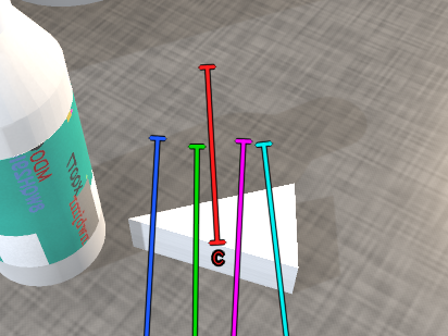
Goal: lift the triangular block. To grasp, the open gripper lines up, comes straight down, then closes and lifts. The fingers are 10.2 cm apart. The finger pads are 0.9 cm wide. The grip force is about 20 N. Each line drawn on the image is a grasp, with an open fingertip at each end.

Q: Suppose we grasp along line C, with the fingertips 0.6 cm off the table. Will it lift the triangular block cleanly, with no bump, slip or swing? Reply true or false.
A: false
